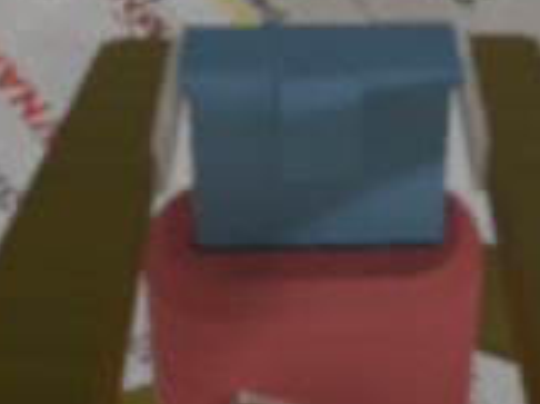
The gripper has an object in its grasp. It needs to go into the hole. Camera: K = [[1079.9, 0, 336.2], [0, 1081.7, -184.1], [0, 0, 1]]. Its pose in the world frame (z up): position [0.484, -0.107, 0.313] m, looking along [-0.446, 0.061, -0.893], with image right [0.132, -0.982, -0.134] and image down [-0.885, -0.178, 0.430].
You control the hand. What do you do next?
It's lined up and straight, so guide it straight in.
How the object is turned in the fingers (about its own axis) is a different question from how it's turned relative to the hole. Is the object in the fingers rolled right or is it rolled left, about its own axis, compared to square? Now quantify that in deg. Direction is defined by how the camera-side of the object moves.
Right, 1°
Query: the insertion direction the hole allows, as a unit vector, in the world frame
[-0.99, -0.12, 0.01]
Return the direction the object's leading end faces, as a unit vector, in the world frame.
[-0.99, -0.12, 0.01]
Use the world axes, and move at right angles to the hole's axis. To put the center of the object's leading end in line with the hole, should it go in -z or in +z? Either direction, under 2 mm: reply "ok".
ok
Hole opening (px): (316, 220)
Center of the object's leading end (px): (318, 220)
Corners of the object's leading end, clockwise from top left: (200, 198), (433, 193), (442, 243), (195, 249)
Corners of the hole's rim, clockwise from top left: (195, 196), (433, 191), (442, 246), (190, 252)
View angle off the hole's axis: 44°
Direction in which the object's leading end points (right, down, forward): [-0.01, 0.91, 0.42]
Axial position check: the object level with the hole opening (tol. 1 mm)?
Yes
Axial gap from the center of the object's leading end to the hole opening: 0.0 cm
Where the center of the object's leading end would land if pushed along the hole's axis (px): (318, 221)
